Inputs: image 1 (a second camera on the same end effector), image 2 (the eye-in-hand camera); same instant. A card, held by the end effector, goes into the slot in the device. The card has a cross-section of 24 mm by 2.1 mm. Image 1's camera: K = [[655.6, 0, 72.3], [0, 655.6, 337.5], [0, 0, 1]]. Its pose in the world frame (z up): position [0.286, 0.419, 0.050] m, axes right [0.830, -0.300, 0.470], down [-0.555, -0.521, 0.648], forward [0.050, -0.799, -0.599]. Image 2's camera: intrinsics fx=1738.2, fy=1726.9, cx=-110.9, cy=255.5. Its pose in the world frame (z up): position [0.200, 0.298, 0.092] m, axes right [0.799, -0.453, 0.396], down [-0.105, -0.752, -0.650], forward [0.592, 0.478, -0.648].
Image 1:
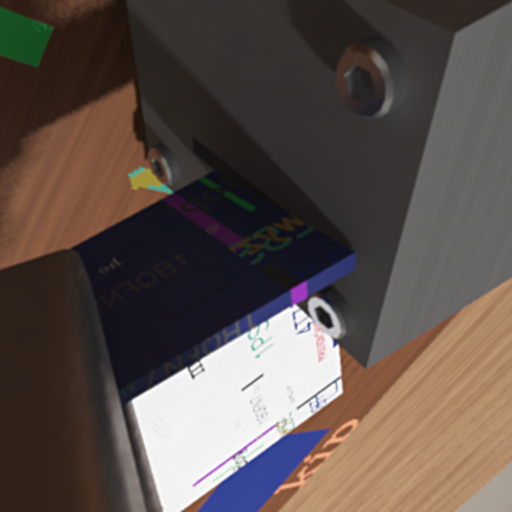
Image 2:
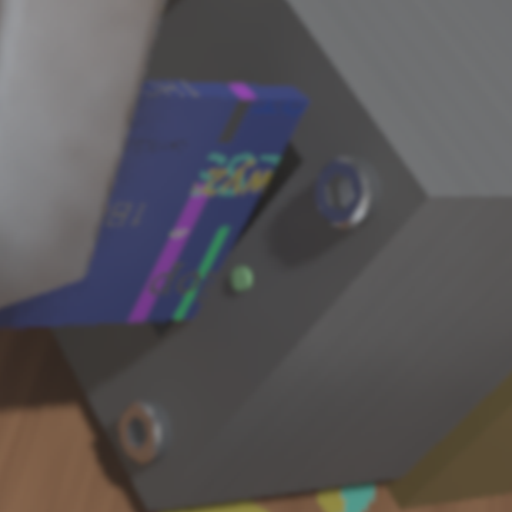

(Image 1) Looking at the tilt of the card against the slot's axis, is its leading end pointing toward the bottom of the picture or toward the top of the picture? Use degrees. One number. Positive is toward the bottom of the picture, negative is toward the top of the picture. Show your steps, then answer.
Leading end at (278, 213)
20 mm back along its center line: (126, 298)
If it were straight, that would be at (127, 300)
The difference has a component of 1.9 px toward the top of the picture
At about 9.27 px/mm, that's 1.9 / 9.27 = 0.2 mm
Its tail end leans asin(0.2 / 20) = 1° that way, so its leading end points toward the bottom of the picture
So: 1
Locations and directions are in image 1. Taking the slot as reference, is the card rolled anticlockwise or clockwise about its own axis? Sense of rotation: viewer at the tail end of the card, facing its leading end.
anticlockwise
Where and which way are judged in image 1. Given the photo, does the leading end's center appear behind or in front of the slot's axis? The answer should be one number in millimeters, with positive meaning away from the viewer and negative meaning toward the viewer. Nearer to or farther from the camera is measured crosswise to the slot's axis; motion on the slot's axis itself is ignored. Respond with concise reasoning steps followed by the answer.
Image 1: leading end at (278, 213), slot at (253, 194)
Image 2: leading end at (244, 207), slot at (221, 243)
Let g be the gap along the axis, d the offset away from image 1's camera, and s the offset downward in image 1
s ≈ 3.3 mm
In image 1 it looks -1.3 mm out along the axis: 0.89 g + 0.45 d - 0.01 s = -1.3
In image 2 it looks -3.2 mm across the axis (down is positive): 1.0 d - 0.01 s = -3.2
Solving: g = 0.2 mm, d = -3.2 mm
So: -3.2
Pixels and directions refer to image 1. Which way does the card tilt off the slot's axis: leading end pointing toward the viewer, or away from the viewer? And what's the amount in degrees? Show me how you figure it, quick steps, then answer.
If it were straight, the card would be seen about 62° from end-on
It's seen about 62° from end-on
Its tail end leans 62 - 62 = 0°
So: 0 degrees
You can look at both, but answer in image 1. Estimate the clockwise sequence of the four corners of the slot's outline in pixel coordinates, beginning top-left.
(192, 135), (329, 245), (326, 263), (193, 153)
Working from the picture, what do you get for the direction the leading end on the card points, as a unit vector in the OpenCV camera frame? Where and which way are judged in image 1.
[0.86, -0.49, 0.14]
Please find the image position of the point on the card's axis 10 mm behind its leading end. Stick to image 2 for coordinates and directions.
(157, 207)
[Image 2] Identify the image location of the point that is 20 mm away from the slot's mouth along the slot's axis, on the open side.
(44, 247)
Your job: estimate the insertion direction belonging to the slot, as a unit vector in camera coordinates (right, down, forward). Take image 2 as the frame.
[0.84, -0.02, 0.54]
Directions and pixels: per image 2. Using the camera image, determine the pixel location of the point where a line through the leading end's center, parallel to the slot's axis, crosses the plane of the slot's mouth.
(245, 207)
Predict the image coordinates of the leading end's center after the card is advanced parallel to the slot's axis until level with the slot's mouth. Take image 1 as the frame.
(279, 212)
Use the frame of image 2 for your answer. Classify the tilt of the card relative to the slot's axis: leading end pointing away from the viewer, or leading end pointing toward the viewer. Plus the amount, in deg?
toward, 1 degree
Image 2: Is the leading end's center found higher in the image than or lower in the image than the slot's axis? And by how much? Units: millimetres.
higher, 3.2 mm
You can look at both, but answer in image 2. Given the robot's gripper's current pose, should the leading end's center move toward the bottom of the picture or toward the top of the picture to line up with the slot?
down
